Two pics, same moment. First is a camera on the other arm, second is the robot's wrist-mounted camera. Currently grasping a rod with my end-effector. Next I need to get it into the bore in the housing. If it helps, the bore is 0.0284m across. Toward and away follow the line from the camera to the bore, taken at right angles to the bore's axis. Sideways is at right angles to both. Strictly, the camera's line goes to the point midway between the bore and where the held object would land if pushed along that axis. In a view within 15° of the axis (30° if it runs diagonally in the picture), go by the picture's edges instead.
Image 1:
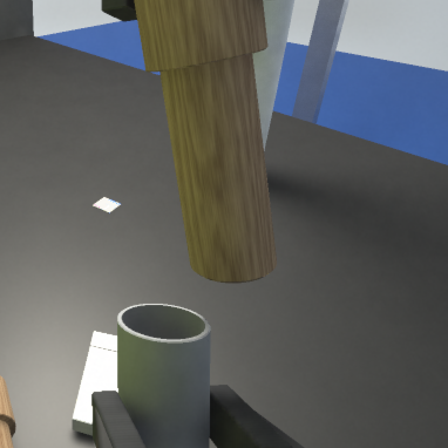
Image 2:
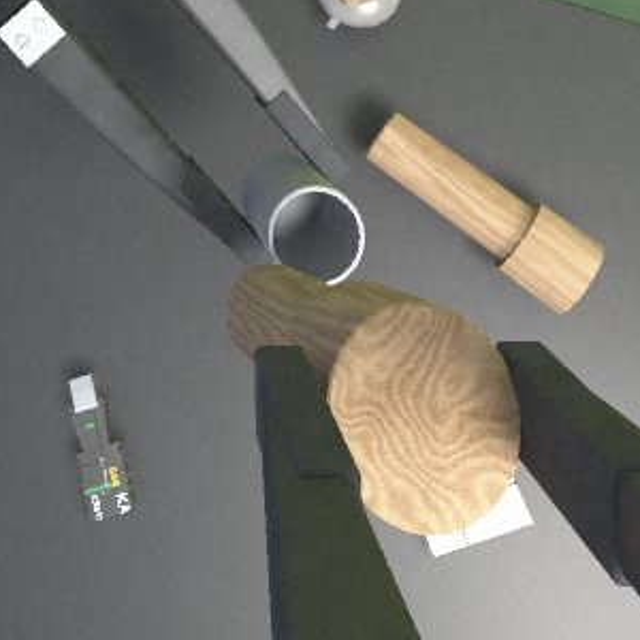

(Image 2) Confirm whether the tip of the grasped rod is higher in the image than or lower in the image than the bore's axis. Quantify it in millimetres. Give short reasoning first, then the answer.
Tip at [270, 313], bore at [316, 236]
Gap along the axis ≈ 19.3 mm
Pushed straight in, it lands at [258, 288]
Its miss has a component of 51.2 px down in the image
Scale that way ≈ 3.26 px/mm
Offset = 51.2 / 3.26 = 15.7 mm
Answer: 15.7 mm lower
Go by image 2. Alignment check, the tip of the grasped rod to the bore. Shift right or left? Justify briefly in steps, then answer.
Tip at [270, 313], bore at [316, 236]
Gap along the axis ≈ 19.3 mm
Pushed straight in, it lands at [258, 288]
Its miss has a component of 59.4 px left
Scale that way ≈ 3.1 px/mm
Offset = 59.4 / 3.1 = 19.2 mm
Answer: right
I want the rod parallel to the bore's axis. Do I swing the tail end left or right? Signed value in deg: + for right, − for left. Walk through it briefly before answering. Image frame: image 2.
Tip at [270, 313]
50 mm back along its center line: [328, 351]
If it were straight, that would be at [314, 401]
The difference has a component of 16.0 px right
At about 4.19 px/mm, that's 16.0 / 4.19 = 3.8 mm
Its tail end leans asin(3.8 / 50) = 4° that way, so its tip points left
Answer: -4
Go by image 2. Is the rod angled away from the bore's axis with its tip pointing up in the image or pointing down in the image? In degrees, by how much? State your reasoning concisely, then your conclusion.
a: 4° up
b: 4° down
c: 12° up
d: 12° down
Tip at [270, 313]
50 mm back along its center line: [328, 351]
If it were straight, that would be at [314, 401]
The difference has a component of 47.4 px up in the image
At about 4.47 px/mm, that's 47.4 / 4.47 = 10.6 mm
Its tail end leans asin(10.6 / 50) = 12° that way, so its tip points down in the image
Answer: d
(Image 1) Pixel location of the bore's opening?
[162, 320]
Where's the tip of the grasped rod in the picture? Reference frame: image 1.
[232, 265]
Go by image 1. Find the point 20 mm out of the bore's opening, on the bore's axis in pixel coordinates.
[162, 265]
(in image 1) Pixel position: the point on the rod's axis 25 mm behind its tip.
[223, 198]
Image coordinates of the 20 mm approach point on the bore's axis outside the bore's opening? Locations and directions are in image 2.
[334, 258]
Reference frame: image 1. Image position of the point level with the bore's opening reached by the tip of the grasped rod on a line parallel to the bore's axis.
[231, 318]
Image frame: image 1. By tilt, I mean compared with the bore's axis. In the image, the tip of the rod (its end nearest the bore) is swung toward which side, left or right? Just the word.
right
